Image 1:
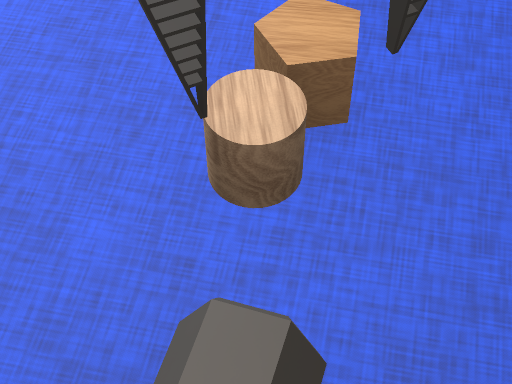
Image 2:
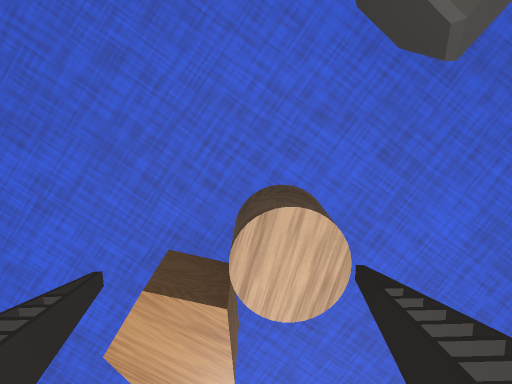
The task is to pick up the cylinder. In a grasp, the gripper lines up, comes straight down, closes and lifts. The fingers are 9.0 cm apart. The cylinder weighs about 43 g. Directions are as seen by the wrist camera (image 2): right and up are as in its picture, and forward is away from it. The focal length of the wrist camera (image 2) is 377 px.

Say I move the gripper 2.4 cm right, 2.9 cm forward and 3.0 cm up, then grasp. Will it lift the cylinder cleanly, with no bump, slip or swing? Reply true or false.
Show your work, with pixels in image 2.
Open fingertips: [185, 193] and [392, 188]
Their height above the table: 1.6 cm
Way in: clear.
The fingers overlap it by 2.9 cm from their tips.
They meet a corner or a slope.
That's too steep for friction to hold.
Answer: false
